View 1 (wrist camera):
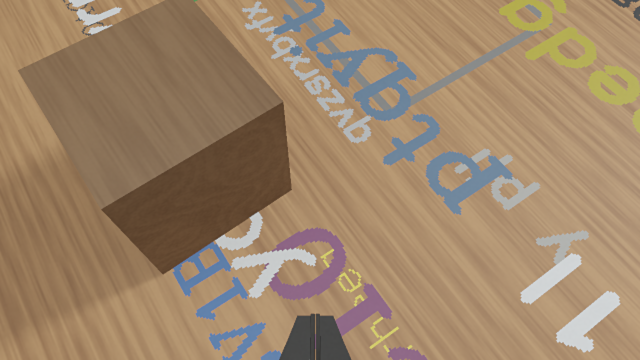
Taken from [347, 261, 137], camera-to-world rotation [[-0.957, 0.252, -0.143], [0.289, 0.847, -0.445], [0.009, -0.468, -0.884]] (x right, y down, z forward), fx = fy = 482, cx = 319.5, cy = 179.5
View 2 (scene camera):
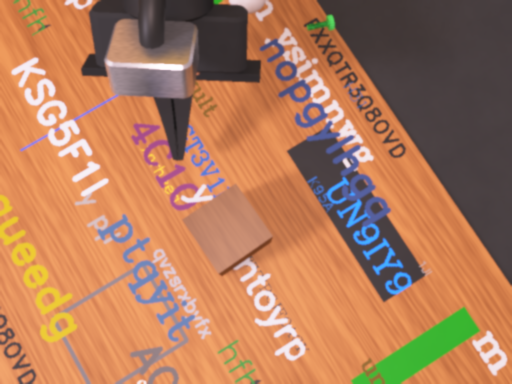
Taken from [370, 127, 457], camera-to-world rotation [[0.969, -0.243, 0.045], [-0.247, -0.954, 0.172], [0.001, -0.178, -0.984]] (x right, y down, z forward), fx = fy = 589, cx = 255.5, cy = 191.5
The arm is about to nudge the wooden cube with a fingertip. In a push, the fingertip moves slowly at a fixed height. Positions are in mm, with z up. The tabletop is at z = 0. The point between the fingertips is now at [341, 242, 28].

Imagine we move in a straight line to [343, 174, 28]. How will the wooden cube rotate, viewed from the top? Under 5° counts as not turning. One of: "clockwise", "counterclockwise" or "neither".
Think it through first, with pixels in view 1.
The push goes from [315, 332] to [239, 94].
In view 1, it goes mostly up.
The center of mass is at [173, 138]. Projected to the push's height, it's at [168, 128].
The push's line passes right of the center of mass.
Pushing up, right of the center of mass, turns it counterclockwise.
Answer: counterclockwise
